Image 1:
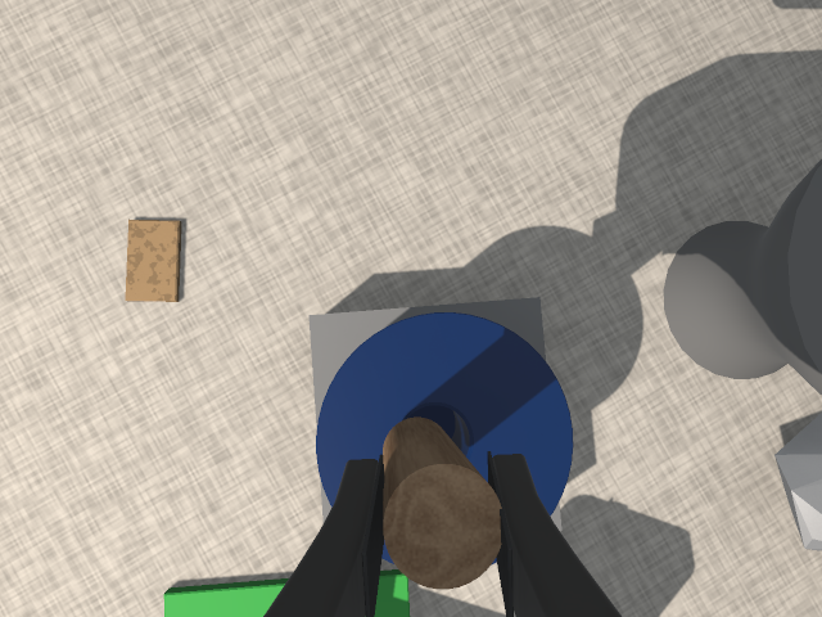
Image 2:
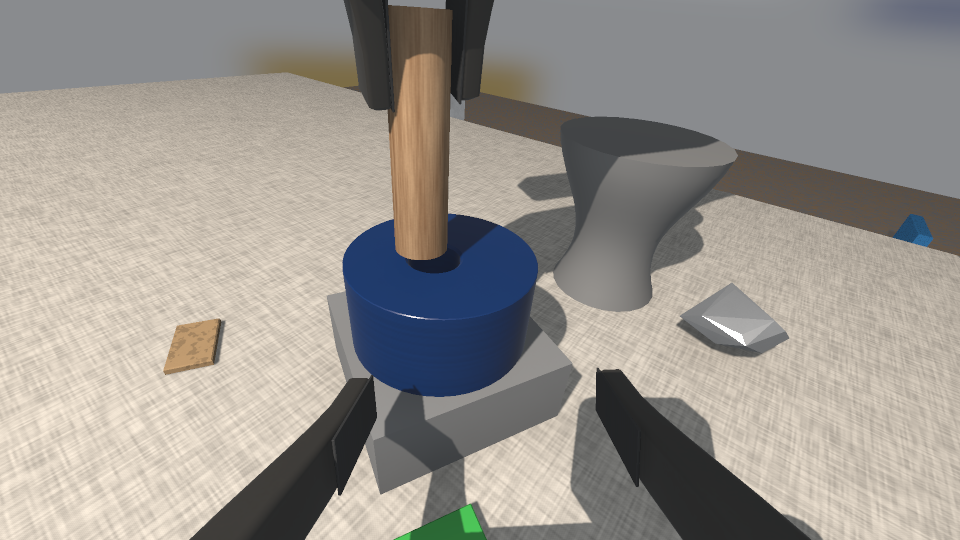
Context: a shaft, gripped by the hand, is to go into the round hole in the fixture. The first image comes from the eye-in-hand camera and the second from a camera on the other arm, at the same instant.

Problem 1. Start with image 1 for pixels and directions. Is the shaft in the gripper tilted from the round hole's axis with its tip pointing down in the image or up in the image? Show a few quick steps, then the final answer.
Tip at (416, 451)
50 mm back along its center line: (429, 486)
If it were straight, that would be at (428, 493)
The difference has a component of 7.1 px up in the image
At about 4.48 px/mm, that's 7.1 / 4.48 = 1.6 mm
Its tail end leans asin(1.6 / 50) = 2° that way, so its tip points down in the image
Answer: down

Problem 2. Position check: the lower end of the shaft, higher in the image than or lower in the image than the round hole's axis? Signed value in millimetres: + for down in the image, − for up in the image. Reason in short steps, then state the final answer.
Tip at (416, 451), round hole at (435, 441)
Gap along the axis ≈ 7.1 mm
Pushed straight in, it lands at (415, 447)
Its miss has a component of 6.1 px down in the image
Scale that way ≈ 3.16 px/mm
Offset = 6.1 / 3.16 = 1.9 mm
Answer: 1.9
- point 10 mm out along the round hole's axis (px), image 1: (437, 447)
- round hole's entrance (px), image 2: (434, 256)
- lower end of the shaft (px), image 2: (421, 246)
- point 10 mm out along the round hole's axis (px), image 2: (434, 236)
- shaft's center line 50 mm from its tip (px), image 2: (419, 120)
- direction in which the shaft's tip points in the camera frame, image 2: [-0.06, 0.84, 0.53]
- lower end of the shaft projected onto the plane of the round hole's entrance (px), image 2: (421, 261)

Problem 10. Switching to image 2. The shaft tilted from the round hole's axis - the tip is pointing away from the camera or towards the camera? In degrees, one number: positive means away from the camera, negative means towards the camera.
-2
